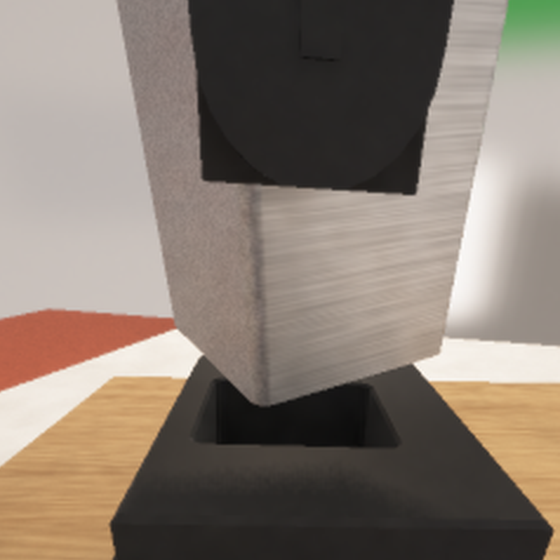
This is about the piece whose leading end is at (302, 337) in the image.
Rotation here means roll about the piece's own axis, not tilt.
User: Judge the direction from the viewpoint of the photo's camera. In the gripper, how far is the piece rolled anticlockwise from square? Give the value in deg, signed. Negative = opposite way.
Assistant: 27

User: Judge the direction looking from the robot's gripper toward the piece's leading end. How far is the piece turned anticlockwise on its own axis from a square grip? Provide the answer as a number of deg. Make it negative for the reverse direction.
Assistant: 27

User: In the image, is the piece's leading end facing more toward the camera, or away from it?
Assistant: away

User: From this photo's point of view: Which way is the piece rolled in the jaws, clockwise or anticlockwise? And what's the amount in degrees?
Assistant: 27° anticlockwise

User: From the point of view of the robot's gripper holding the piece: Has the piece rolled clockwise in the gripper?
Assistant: no
